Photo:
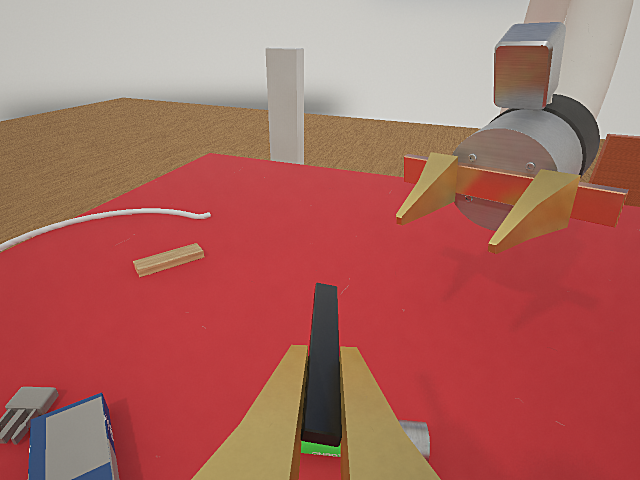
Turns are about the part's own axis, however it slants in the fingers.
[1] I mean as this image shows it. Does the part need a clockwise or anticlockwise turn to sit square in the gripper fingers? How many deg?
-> Anticlockwise, 10°
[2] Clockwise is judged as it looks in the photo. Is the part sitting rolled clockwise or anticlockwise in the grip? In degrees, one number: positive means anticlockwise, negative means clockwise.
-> -10
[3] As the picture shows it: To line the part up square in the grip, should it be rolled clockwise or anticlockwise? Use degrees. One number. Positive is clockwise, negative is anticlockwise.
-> -10
